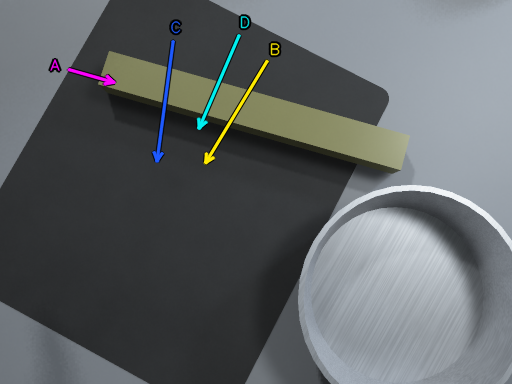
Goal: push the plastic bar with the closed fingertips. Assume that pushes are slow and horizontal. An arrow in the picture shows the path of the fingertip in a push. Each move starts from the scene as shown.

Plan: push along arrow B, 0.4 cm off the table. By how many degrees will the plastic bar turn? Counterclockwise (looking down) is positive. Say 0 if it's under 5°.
25

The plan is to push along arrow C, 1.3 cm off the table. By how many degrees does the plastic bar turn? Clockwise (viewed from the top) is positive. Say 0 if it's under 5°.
-34

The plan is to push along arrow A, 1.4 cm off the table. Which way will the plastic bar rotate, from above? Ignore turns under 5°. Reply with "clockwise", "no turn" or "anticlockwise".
no turn
